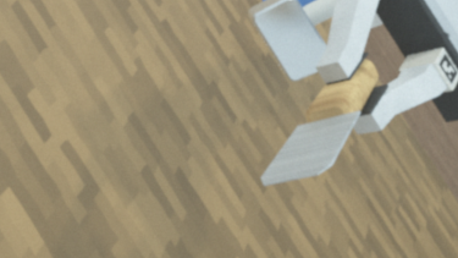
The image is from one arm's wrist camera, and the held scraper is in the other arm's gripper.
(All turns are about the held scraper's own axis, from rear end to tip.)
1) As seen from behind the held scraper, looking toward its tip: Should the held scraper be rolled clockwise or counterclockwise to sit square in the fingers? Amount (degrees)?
clockwise, 3 deg
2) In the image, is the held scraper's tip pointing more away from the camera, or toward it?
toward
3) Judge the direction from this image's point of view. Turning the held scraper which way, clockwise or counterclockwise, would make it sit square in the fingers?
counterclockwise
